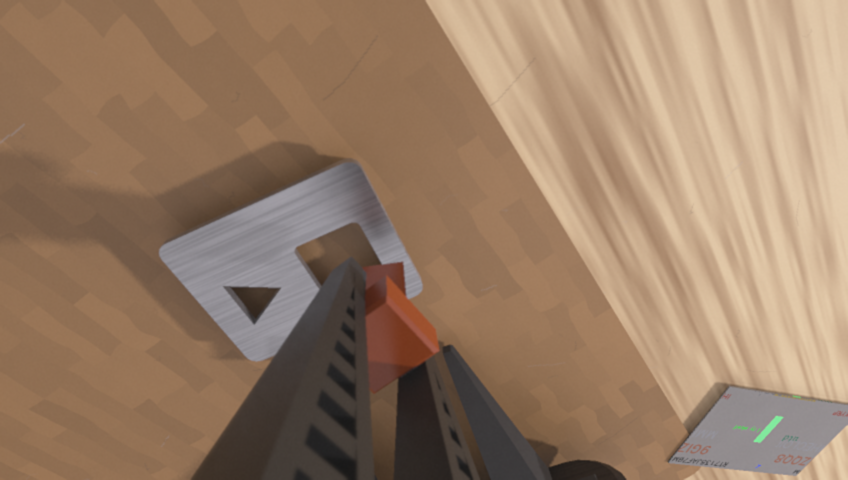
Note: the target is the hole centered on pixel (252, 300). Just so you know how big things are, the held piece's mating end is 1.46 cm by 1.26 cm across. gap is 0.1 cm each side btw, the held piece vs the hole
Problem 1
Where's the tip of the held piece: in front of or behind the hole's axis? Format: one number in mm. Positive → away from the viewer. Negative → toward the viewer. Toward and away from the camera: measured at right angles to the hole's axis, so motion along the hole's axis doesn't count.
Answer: -22
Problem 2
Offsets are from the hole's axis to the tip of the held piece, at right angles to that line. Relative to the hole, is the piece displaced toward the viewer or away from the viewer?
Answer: Toward the viewer
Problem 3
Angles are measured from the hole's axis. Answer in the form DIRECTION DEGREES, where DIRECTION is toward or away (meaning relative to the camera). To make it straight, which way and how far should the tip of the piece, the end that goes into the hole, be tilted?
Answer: toward 6
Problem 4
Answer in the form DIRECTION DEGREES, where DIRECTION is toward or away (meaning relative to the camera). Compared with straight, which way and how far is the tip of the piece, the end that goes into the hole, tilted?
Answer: away 6
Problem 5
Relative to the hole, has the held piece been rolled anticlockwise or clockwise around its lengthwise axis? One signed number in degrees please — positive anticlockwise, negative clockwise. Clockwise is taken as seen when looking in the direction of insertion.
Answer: 13
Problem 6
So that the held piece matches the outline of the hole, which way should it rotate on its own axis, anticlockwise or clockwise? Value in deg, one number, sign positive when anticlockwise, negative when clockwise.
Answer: -13
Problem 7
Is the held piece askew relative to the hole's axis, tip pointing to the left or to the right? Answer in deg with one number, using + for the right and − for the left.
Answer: 4
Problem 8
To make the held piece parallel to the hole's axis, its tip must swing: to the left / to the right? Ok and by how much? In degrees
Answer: 4 degrees left
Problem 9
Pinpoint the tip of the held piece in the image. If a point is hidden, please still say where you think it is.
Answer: (380, 277)
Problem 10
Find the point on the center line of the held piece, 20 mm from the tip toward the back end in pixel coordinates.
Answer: (380, 314)
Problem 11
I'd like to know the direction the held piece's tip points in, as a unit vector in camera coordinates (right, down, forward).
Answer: [-0.07, -0.41, 0.91]
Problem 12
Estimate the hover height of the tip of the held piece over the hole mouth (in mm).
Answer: 14
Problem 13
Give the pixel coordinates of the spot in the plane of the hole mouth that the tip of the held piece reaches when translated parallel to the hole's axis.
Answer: (377, 251)
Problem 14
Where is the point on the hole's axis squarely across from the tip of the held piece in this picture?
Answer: (245, 329)
